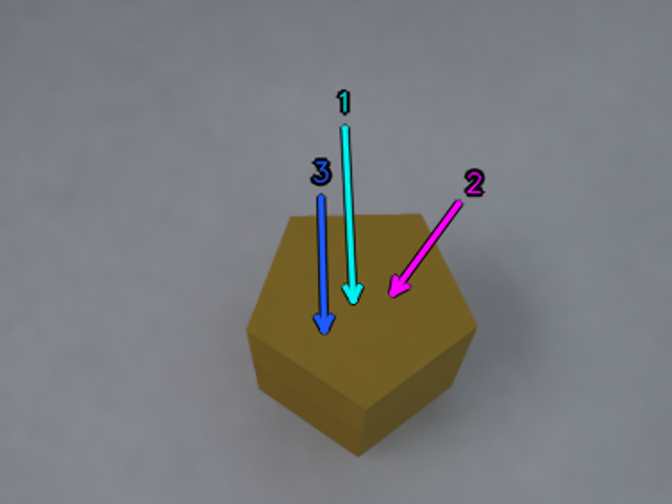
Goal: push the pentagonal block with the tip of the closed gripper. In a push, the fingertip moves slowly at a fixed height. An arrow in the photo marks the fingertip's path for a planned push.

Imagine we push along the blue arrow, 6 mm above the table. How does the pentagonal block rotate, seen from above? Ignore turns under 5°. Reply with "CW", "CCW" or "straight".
CCW
